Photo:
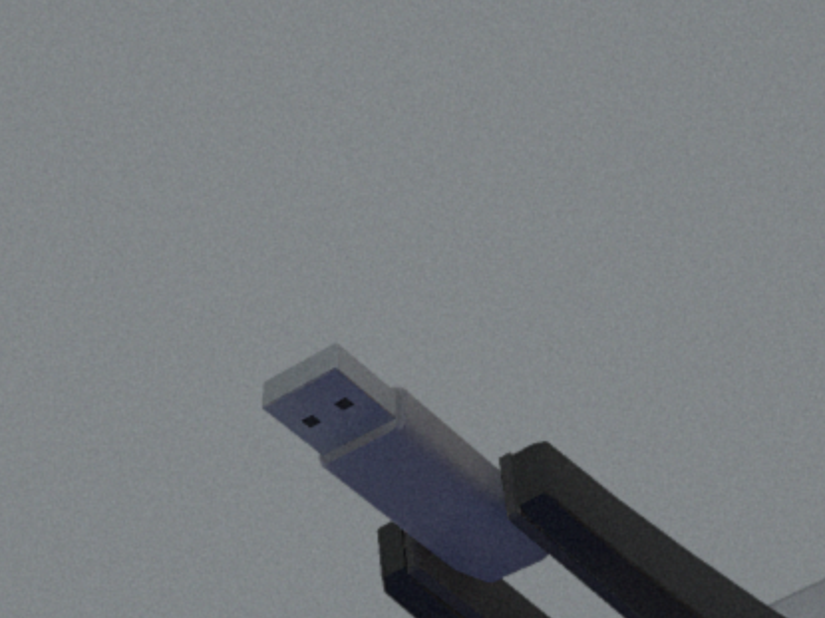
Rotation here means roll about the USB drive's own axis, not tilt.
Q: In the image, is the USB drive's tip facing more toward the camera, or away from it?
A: toward
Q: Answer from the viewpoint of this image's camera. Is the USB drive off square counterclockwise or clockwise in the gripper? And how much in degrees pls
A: clockwise, 5°
